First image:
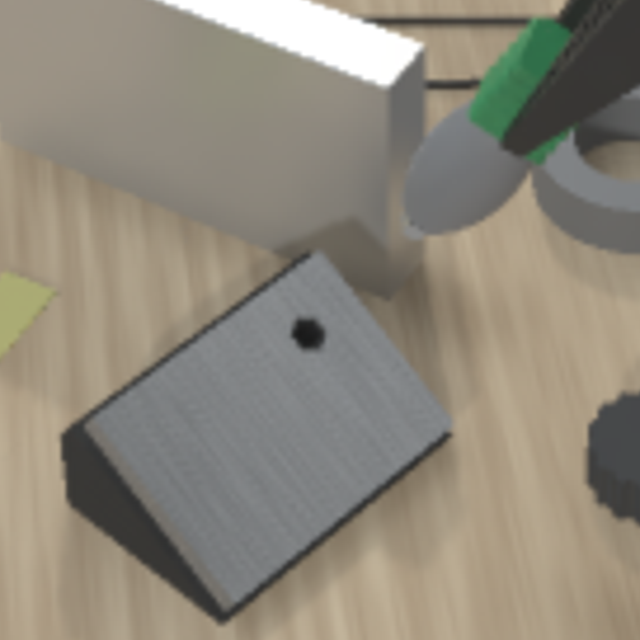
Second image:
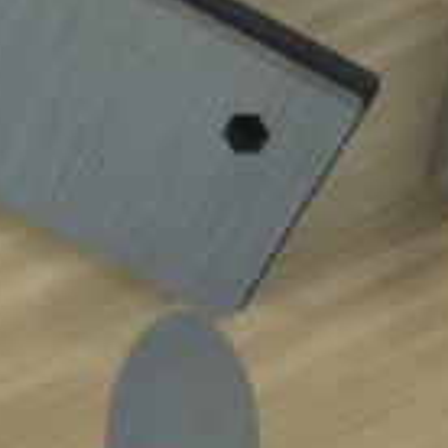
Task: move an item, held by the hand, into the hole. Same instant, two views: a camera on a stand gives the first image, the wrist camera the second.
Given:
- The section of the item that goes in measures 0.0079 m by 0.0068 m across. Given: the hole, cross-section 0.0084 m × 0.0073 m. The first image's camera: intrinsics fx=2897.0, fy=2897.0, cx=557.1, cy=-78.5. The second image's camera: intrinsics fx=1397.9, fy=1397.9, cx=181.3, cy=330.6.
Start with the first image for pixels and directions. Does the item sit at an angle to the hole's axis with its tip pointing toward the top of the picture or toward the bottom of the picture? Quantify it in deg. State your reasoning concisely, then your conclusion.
Tip at (412, 228)
30 mm back along its center line: (475, 159)
If it were straight, that would be at (468, 177)
The difference has a component of 20.0 px toward the top of the picture
At about 4.41 px/mm, that's 20.0 / 4.41 = 4.5 mm
Its back end leans asin(4.5 / 30) = 9° that way, so its tip points toward the bottom of the picture
Final answer: down, 9 degrees

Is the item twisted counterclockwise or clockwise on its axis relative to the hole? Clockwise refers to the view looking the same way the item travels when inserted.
counterclockwise
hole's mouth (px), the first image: (308, 333)
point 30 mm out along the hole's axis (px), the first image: (355, 291)
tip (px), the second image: (182, 318)
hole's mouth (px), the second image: (246, 134)
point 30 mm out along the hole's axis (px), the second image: (224, 208)
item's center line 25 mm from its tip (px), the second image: (182, 420)
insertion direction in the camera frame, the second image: [0.16, -0.53, 0.83]
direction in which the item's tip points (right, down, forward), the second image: [0.00, -0.54, 0.84]
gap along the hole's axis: 68.9 mm
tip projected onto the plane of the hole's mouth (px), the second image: (242, 123)
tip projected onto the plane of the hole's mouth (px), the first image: (299, 332)
